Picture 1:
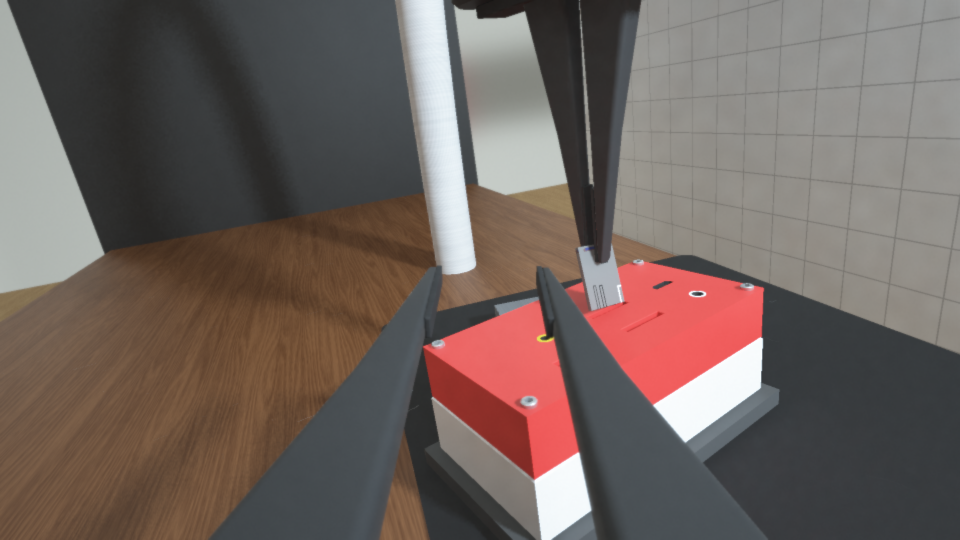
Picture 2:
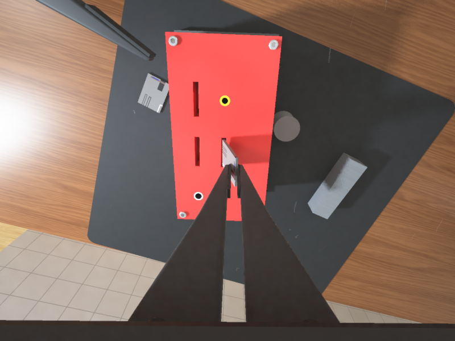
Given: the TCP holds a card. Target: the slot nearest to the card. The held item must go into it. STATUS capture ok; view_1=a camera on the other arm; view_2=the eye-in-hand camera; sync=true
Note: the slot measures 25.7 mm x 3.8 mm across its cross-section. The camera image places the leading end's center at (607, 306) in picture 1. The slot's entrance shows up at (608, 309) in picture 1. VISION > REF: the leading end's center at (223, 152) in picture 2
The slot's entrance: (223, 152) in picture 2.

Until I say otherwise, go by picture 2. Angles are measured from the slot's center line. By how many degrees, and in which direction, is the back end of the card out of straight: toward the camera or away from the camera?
5°, away from the camera
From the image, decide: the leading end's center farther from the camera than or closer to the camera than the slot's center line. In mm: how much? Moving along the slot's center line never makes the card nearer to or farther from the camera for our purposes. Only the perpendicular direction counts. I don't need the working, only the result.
Closer, 0.8 mm
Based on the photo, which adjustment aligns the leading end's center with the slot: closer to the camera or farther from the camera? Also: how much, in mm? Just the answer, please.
Farther, 0.8 mm
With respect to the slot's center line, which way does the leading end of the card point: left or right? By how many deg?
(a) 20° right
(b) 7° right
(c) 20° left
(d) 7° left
c
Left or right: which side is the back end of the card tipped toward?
Right
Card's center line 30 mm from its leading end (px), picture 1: (594, 248)
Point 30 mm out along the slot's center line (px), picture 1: (604, 253)
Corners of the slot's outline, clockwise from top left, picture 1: (587, 316), (622, 300), (628, 302), (592, 318)
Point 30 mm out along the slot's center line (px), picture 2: (222, 167)
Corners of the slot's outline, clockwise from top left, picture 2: (221, 137), (226, 138), (225, 167), (221, 167)
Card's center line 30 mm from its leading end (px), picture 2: (235, 171)
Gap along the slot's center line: 1.9 mm
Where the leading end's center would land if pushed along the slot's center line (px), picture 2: (223, 152)
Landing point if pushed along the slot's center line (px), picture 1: (607, 309)
